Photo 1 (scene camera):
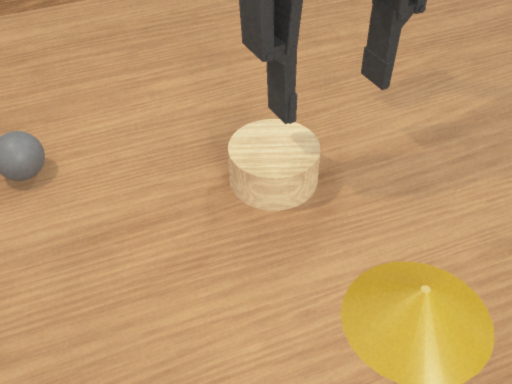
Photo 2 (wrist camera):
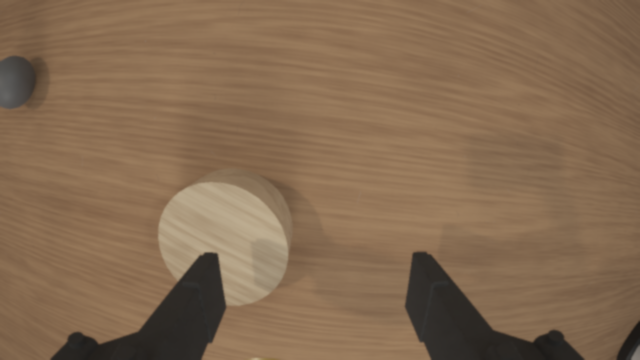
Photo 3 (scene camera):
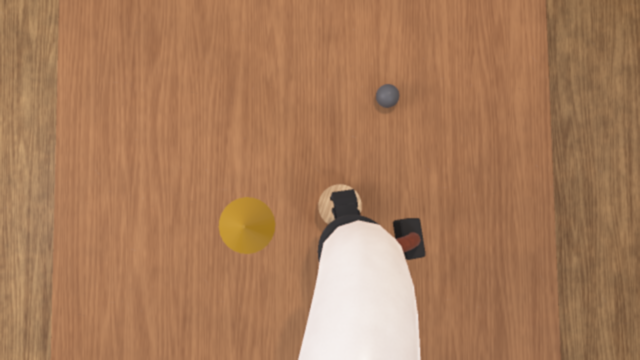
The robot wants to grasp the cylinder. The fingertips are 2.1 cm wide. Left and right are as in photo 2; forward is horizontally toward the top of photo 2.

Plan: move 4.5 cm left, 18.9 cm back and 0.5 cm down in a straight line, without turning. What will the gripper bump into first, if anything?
Nothing
